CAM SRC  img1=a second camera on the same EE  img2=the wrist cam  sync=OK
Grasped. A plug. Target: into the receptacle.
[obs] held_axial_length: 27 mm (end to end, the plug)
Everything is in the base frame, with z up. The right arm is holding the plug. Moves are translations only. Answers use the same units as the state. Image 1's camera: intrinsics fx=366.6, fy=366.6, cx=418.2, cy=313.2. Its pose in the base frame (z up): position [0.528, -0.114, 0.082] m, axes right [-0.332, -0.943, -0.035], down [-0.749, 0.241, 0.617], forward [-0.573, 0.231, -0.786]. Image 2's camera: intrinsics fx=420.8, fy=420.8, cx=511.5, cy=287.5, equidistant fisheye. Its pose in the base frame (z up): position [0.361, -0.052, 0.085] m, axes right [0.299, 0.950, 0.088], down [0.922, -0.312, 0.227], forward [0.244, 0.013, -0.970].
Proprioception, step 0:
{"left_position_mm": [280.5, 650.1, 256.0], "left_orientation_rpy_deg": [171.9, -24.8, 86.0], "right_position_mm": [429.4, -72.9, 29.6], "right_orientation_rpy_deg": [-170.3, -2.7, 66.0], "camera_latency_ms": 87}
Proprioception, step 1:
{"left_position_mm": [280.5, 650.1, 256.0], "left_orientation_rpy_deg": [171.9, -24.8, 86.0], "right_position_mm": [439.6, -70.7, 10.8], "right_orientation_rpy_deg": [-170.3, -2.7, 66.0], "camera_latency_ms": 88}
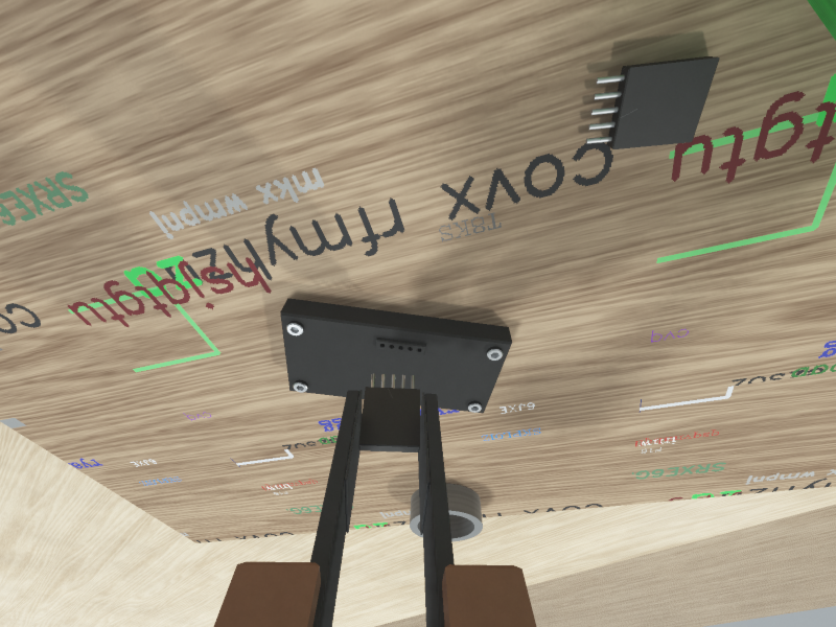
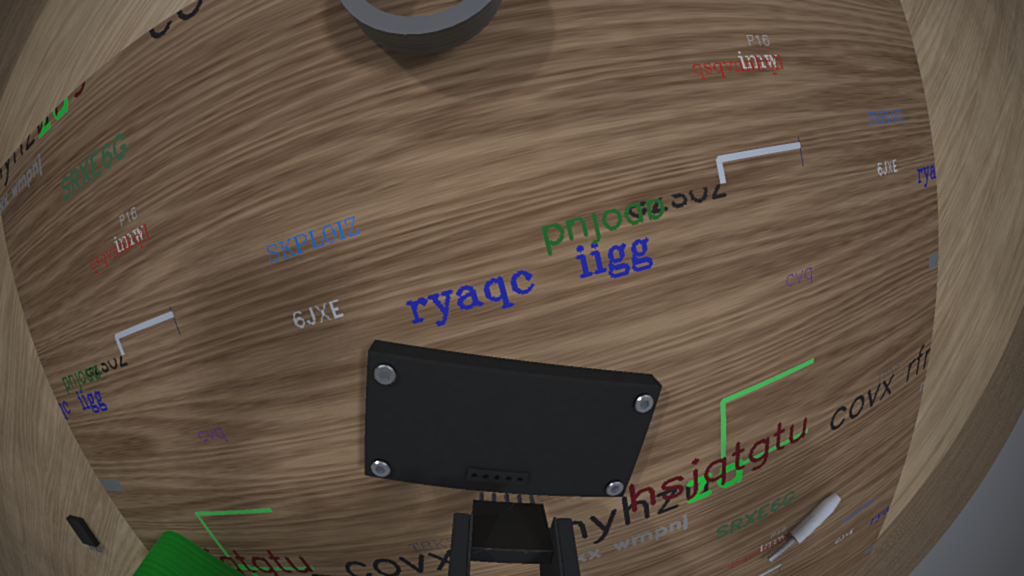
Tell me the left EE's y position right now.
650.1 mm

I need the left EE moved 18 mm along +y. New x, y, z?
[280.5, 668.1, 256.0]
